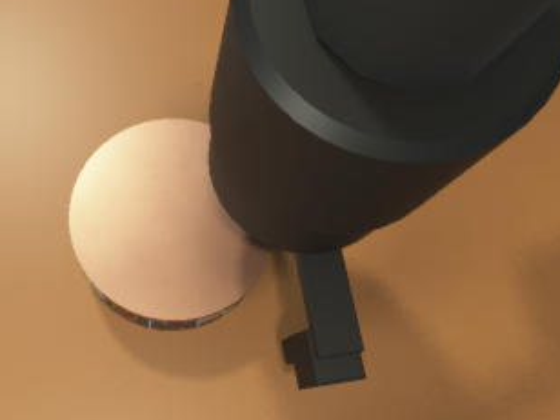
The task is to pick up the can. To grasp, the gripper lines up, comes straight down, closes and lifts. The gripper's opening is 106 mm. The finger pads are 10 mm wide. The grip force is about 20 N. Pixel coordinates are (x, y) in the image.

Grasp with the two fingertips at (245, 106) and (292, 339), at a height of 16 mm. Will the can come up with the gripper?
No
